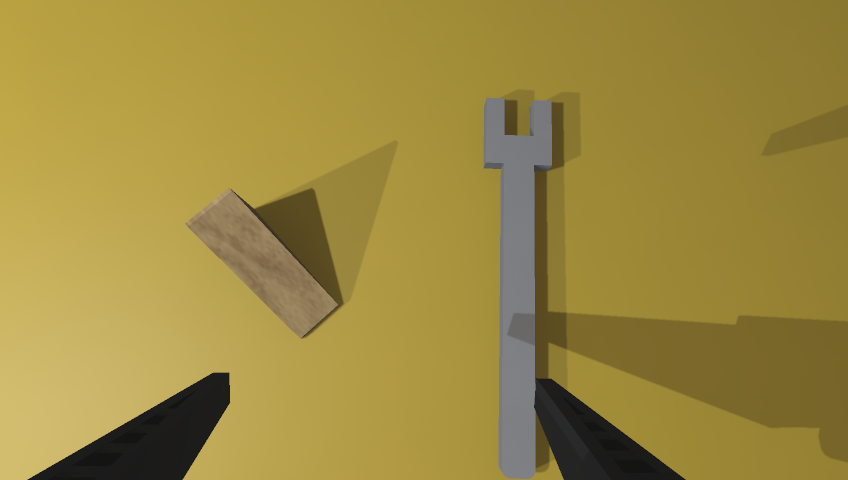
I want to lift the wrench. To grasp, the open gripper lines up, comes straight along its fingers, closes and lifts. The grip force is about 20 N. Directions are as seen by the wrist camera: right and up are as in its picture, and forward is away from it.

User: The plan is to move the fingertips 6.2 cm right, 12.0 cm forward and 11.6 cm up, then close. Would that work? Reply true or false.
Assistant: false

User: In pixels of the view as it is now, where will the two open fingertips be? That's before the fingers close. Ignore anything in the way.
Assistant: [441, 91] and [604, 97]

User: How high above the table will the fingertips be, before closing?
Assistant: 2.2 cm
